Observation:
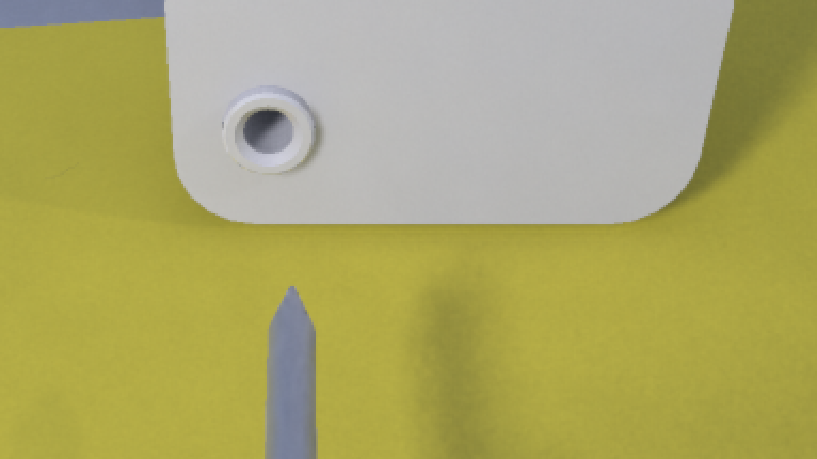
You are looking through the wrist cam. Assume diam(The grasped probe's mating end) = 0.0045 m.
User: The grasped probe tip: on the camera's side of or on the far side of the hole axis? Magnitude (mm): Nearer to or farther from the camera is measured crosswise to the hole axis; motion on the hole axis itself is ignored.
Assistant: camera's side, 5 mm
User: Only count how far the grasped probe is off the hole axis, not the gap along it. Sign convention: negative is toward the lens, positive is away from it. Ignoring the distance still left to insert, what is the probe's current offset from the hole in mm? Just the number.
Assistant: -5
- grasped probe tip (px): [291, 288]
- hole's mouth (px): [268, 136]
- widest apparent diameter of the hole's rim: 51 px
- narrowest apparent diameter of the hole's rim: 44 px
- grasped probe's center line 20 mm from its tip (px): [290, 424]
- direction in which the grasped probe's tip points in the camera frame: [0.01, -0.72, 0.69]
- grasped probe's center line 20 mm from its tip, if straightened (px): [291, 425]
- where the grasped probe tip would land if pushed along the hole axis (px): [292, 98]
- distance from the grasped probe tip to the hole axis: 6 mm
